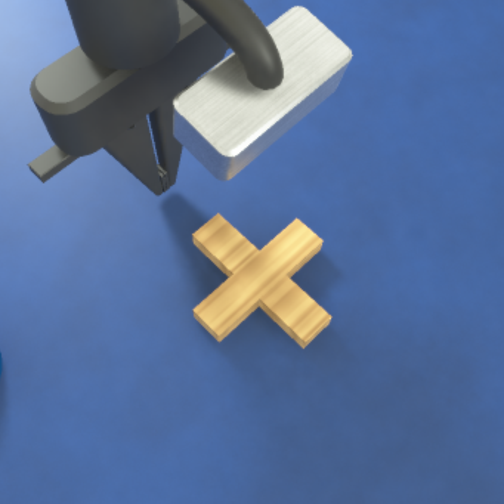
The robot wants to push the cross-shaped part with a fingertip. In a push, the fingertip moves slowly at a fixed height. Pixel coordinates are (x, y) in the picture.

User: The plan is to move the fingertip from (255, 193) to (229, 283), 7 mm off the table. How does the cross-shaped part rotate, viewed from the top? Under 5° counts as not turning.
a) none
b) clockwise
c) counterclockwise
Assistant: c

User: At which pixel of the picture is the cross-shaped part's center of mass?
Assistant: (259, 278)
